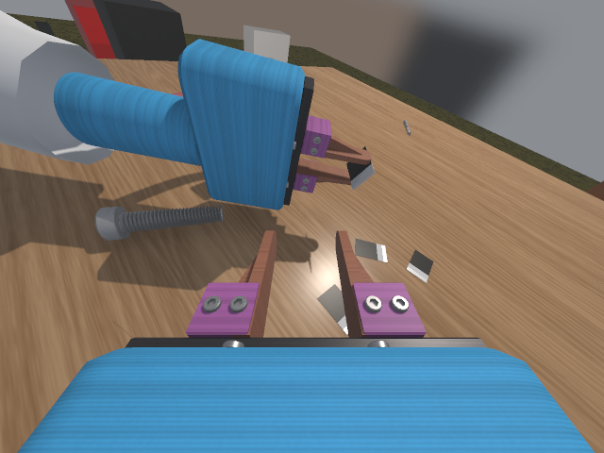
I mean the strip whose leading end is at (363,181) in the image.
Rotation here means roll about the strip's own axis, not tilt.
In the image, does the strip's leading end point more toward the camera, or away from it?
toward
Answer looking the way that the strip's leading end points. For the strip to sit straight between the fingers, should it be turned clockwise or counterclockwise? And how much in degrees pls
25° clockwise
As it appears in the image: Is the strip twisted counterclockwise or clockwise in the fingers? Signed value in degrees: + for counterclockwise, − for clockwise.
-25
